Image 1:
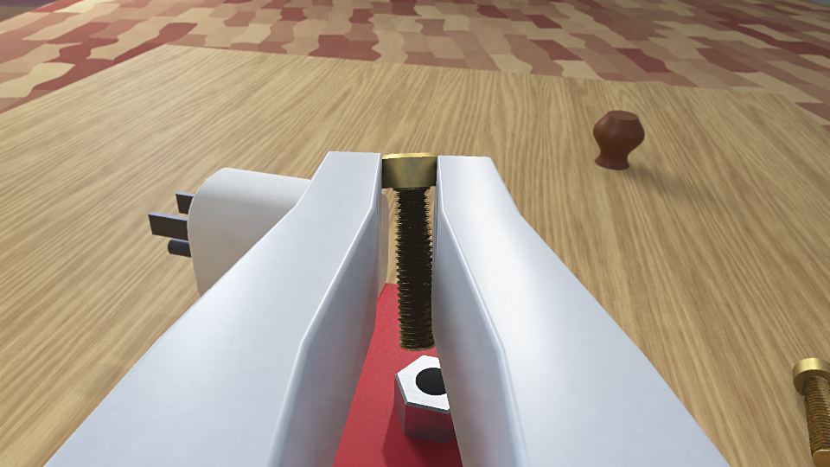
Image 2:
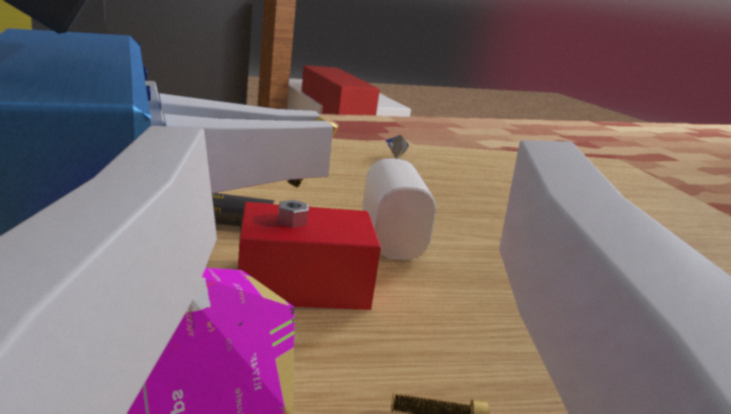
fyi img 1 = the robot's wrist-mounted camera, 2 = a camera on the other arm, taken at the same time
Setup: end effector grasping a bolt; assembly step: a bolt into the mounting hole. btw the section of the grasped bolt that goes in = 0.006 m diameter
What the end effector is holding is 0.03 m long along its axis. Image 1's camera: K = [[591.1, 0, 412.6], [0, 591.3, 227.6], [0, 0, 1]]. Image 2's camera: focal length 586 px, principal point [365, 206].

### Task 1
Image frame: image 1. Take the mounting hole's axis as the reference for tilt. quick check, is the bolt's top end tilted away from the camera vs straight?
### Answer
yes
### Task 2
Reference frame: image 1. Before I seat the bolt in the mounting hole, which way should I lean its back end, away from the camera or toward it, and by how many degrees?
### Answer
Toward the camera, by 26 degrees.
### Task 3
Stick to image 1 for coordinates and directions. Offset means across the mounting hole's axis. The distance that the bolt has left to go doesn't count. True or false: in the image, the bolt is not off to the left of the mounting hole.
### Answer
False
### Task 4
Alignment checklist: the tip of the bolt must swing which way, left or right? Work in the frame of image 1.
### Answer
left
